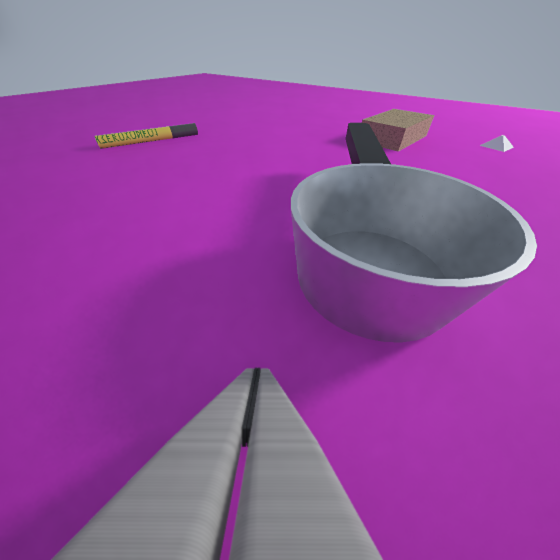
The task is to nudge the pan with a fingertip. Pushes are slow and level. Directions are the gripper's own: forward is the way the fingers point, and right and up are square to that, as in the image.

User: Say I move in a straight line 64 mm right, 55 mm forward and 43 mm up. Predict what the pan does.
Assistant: It slides along with almost no turn.
